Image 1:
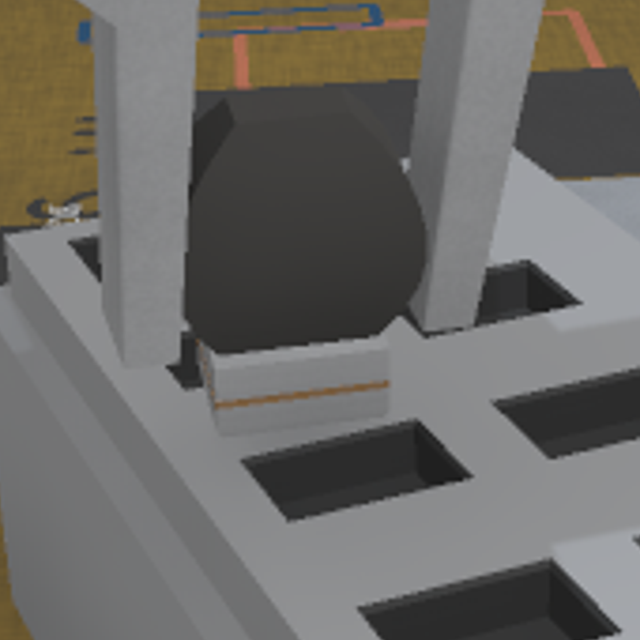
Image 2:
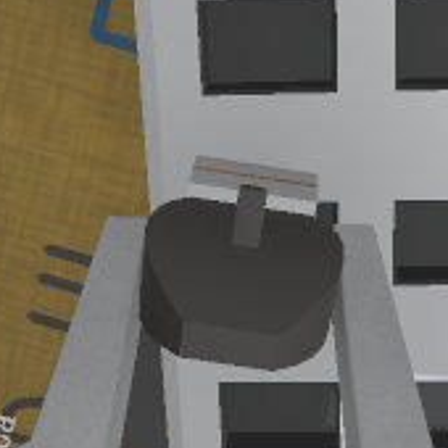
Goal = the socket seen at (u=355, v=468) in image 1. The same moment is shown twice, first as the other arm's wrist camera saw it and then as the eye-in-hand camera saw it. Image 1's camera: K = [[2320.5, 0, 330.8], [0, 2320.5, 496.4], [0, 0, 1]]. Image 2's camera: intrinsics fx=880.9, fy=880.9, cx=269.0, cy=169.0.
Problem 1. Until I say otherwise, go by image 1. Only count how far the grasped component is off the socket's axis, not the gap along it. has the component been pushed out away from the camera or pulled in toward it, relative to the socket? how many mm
pushed out away from the camera, 8.5 mm

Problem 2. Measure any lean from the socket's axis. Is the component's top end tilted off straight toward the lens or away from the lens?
Toward the lens, 10 degrees.

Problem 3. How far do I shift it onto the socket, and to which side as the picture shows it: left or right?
6.5 mm to the right

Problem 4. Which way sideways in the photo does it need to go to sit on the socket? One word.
right

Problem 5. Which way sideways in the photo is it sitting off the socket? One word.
left

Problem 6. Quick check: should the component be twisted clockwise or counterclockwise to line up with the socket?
counterclockwise

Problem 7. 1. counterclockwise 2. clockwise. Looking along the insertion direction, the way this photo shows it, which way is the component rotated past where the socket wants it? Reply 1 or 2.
2

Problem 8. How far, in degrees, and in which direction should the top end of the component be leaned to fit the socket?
2° to the left

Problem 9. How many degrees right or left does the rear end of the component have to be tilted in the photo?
2° left.

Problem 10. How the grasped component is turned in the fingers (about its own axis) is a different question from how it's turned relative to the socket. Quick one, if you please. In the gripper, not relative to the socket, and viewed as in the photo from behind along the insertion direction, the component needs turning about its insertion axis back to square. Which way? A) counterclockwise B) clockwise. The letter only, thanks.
A
